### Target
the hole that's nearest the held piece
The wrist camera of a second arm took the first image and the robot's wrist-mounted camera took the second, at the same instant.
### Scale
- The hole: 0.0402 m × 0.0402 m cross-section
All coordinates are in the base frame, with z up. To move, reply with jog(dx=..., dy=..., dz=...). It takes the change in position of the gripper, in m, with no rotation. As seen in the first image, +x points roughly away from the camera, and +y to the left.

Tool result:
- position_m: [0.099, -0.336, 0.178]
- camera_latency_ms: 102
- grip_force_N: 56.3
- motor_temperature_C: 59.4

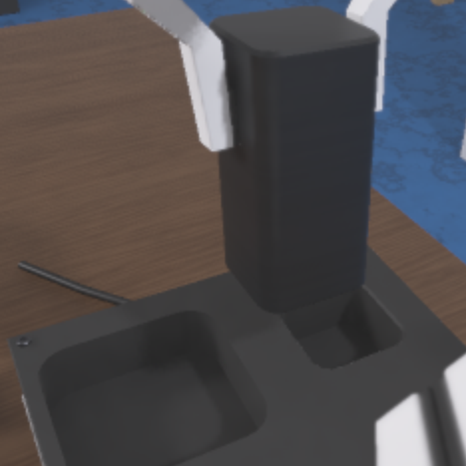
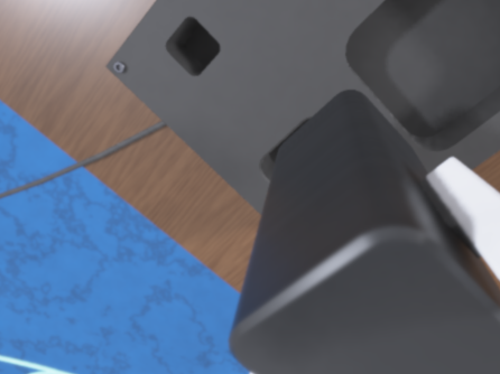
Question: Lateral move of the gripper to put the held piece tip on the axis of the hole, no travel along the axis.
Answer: jog(dx=0.018, dy=-0.016, dz=0.000)
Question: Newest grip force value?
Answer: 56.3 N
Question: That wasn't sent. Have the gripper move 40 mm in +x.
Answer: jog(dx=0.040, dy=0.000, dz=0.000)
